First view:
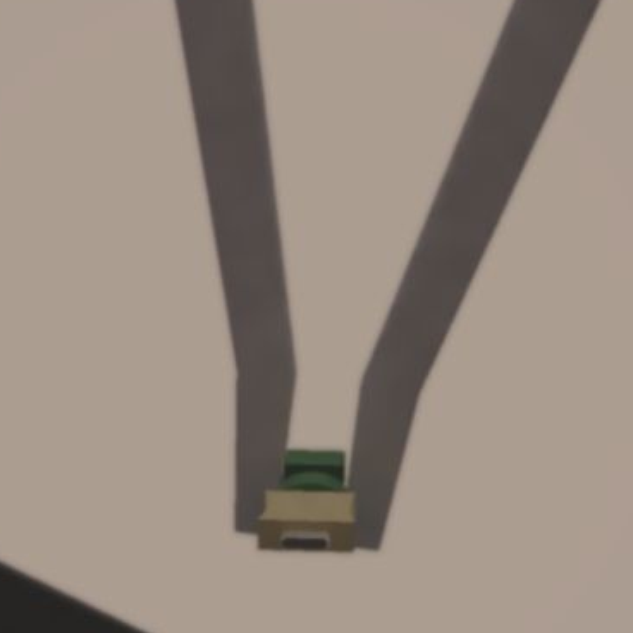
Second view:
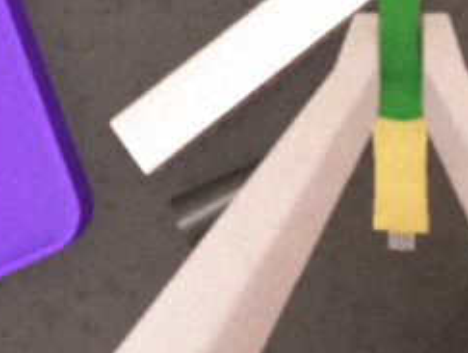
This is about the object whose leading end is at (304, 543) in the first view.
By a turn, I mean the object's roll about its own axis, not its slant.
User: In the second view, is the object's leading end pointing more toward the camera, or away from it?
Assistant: Away
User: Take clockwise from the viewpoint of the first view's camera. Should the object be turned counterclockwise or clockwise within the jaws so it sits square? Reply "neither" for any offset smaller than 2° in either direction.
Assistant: Clockwise
